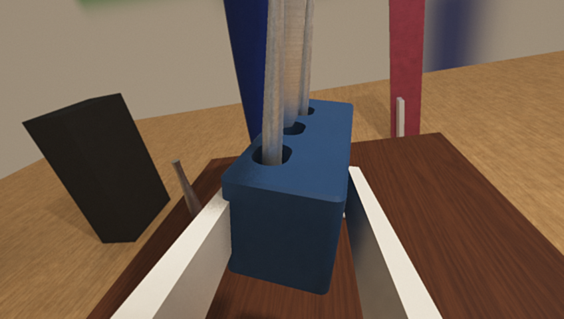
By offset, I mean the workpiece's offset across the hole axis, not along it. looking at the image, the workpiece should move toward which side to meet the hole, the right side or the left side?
the right side
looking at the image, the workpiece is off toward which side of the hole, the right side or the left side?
the left side
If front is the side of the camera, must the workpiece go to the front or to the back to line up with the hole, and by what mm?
To the back, 4.5 mm.
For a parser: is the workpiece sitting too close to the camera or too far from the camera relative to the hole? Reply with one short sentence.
It is too close to the camera.
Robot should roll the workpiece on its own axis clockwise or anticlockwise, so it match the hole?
anticlockwise
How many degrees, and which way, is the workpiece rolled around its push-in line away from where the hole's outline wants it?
48° clockwise.
